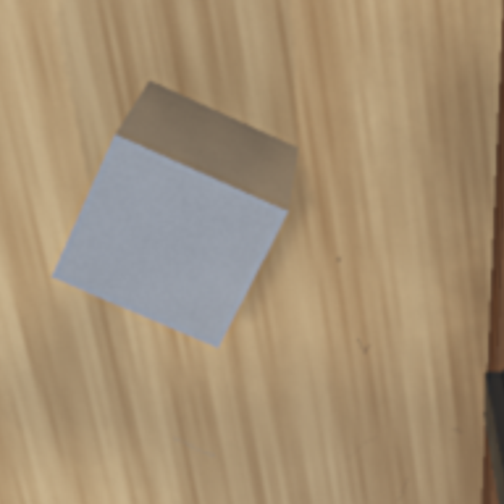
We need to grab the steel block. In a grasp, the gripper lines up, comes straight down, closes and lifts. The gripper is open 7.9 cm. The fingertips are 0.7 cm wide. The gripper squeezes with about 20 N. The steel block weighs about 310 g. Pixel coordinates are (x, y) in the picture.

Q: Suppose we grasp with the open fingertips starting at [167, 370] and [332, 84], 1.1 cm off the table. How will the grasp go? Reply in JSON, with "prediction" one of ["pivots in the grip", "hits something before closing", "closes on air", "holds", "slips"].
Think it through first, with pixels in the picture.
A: Way in: clear.
The fingers overlap it by 2.1 cm from their tips.
Width at the pads: 3.3 cm
Once gripped, the pads press on it head-on.
Weight: about 310 g
Center of mass: [182, 208], 1.7 cm horizontally from the middle of where it's gripped
The pads can hold that.
Answer: {"prediction": "holds"}
